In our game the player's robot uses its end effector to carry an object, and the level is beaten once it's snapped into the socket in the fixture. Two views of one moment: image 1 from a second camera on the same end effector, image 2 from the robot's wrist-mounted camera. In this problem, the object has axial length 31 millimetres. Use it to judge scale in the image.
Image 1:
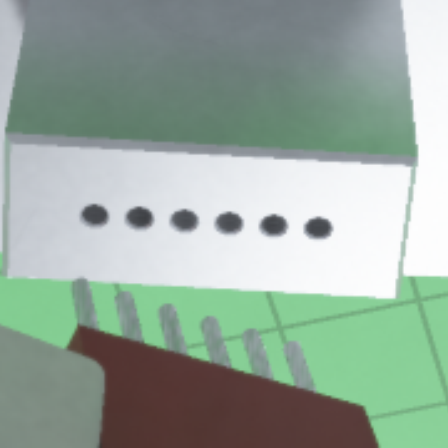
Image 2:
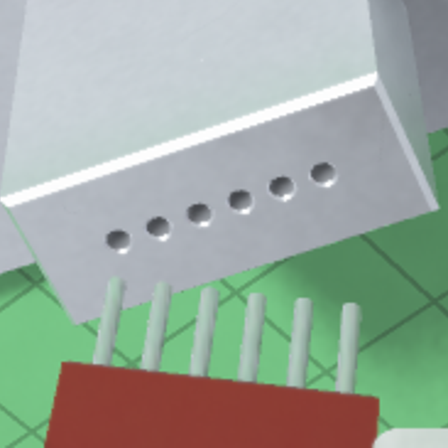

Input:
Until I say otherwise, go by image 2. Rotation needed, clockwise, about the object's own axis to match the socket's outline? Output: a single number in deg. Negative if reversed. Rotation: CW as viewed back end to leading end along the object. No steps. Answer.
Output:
-23
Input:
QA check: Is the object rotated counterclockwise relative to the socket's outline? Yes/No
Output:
No
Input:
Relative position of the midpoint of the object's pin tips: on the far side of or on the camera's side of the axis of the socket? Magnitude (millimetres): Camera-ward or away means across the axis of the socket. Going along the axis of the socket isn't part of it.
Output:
0.4 mm to the camera's side
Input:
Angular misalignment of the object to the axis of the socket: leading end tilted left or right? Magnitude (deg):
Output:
8° right
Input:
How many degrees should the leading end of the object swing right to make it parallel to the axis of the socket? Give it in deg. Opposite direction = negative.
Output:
-8
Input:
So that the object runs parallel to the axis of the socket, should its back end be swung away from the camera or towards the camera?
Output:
Towards
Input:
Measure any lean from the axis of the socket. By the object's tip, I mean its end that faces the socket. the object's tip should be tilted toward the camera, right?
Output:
no
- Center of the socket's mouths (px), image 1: (206,222)
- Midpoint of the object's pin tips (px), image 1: (188,317)
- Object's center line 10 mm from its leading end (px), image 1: (223,443)
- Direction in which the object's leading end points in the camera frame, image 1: [-0.21, -0.32, 0.92]
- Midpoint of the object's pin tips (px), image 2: (234,295)
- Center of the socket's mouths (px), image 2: (220,208)
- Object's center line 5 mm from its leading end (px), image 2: (222,377)
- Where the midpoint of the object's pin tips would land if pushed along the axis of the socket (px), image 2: (231,203)
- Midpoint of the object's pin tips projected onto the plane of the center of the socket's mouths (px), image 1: (192,223)
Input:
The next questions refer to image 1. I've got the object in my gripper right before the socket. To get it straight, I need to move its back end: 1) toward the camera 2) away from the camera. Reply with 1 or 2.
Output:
2
